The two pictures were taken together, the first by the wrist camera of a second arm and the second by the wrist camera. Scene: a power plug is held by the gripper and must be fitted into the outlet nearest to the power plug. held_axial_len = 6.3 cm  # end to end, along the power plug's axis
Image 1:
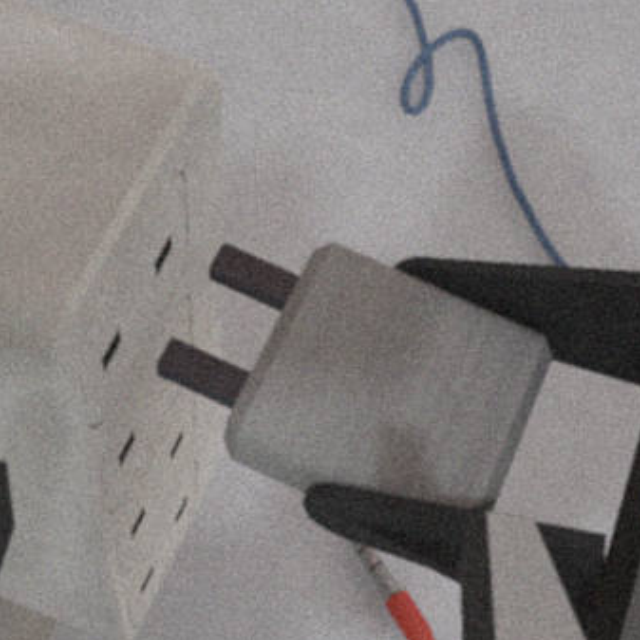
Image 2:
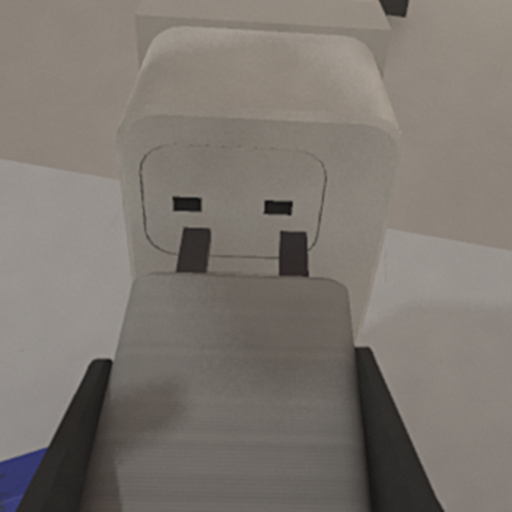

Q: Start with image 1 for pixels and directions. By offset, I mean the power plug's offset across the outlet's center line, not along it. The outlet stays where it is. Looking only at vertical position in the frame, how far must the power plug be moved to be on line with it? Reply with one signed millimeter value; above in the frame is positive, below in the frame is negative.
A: -2.5 mm
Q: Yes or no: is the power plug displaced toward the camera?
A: No
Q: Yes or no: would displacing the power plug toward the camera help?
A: Yes
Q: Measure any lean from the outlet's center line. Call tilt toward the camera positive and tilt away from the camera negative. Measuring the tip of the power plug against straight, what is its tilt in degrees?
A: +4°
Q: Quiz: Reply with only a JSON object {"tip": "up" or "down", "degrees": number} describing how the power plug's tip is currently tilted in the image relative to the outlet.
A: {"tip": "up", "degrees": 4}
